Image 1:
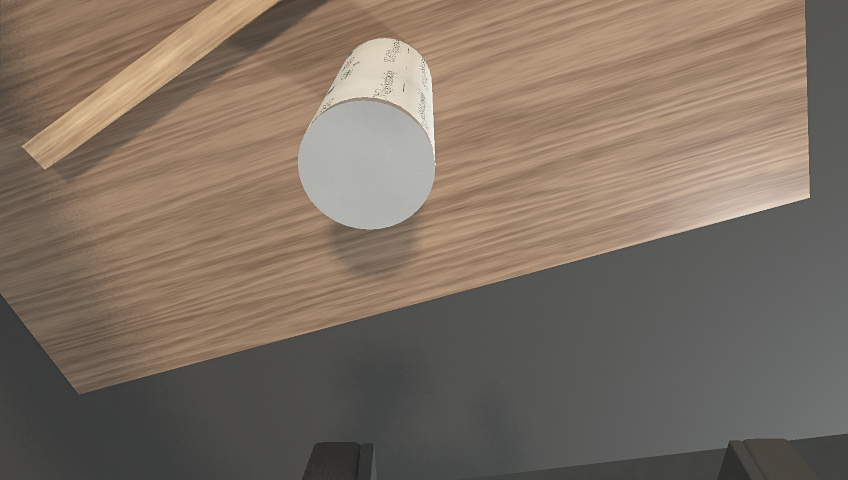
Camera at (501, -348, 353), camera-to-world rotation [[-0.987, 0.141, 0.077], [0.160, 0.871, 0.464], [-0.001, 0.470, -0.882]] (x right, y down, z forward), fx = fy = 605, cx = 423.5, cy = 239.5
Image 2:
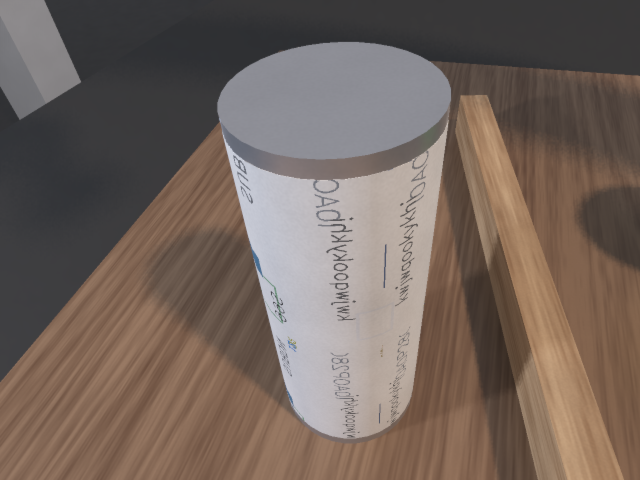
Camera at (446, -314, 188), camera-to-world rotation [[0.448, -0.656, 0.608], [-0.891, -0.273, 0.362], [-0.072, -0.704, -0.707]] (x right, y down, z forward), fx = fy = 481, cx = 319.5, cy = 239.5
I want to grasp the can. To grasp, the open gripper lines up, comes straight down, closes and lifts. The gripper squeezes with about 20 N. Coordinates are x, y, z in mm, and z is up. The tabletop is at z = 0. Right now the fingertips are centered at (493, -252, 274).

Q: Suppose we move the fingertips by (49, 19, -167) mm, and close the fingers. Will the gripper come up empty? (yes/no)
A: yes

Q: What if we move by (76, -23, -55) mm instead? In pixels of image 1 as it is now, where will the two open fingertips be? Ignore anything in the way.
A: (90, 277) and (334, 274)

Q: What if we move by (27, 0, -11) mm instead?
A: (254, 450) and (561, 448)
